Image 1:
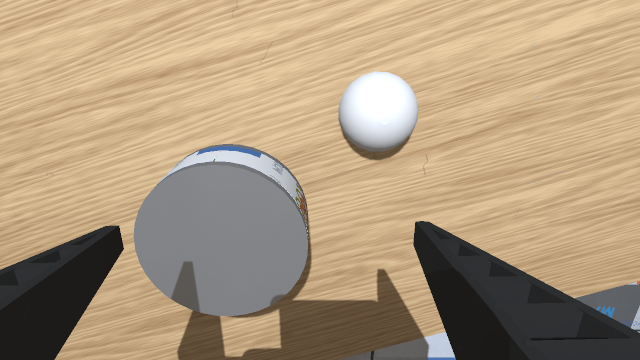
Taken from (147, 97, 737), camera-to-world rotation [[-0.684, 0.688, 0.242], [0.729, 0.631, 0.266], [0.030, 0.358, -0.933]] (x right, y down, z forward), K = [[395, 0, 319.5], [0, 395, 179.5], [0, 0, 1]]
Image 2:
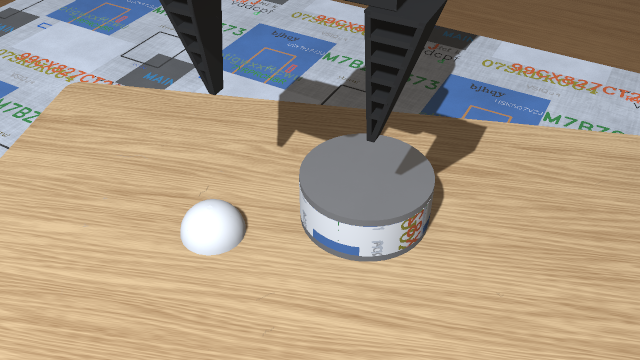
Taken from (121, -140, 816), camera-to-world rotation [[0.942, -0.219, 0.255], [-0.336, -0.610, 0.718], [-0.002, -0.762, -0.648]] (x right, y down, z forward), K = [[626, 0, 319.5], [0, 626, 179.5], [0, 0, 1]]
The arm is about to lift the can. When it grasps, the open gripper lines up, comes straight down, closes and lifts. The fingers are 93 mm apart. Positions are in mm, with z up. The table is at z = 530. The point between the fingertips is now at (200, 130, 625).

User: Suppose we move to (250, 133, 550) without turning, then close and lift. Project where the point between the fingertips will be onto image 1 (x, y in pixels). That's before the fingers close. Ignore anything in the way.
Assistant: (225, 231)

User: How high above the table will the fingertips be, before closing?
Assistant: 20 mm

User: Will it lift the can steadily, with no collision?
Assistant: Yes

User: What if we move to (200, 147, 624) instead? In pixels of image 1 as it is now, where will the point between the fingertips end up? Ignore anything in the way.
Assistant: (308, 263)

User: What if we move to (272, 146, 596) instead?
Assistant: (197, 330)

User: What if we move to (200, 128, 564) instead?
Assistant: (278, 168)

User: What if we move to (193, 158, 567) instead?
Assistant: (336, 198)

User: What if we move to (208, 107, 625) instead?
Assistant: (195, 207)

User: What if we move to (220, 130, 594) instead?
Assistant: (244, 230)

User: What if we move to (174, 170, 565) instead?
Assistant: (382, 187)
